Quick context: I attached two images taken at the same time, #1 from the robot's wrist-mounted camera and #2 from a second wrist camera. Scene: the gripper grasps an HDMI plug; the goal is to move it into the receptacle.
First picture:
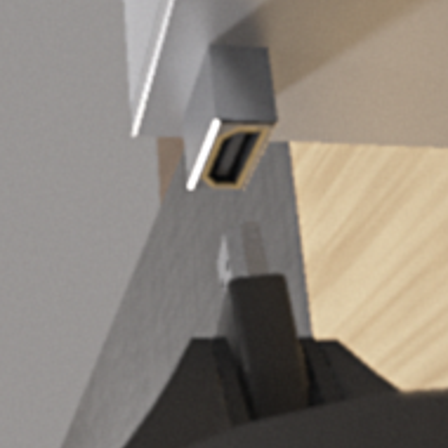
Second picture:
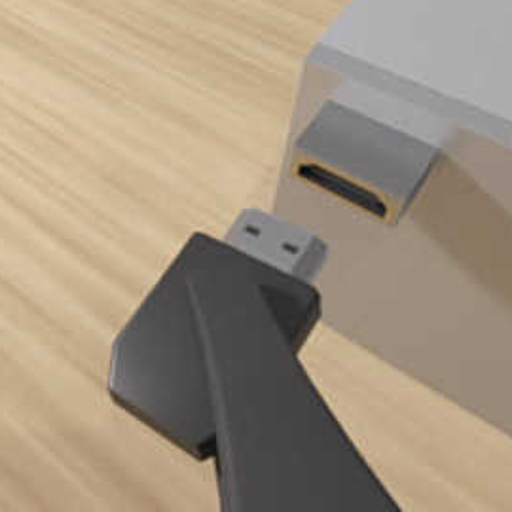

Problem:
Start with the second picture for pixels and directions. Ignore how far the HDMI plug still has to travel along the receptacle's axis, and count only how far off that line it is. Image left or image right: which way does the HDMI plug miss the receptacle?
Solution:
Image left
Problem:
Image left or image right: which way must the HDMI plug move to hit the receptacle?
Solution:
Image right
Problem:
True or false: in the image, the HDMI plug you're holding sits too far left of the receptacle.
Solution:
True
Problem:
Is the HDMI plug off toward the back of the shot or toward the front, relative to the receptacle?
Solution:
Toward the back
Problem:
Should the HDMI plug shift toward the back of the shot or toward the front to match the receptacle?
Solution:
Toward the front
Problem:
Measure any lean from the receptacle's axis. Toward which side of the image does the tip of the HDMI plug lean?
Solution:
Left
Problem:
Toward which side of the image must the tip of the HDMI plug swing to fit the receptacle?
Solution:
Right
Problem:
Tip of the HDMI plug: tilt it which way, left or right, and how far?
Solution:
2° to the right
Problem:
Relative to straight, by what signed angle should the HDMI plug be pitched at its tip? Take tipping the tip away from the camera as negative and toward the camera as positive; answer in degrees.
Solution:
-4°
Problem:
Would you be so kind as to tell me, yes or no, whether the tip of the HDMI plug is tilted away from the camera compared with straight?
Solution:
No
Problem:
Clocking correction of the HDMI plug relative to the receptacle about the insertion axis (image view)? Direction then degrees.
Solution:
CW 8 deg
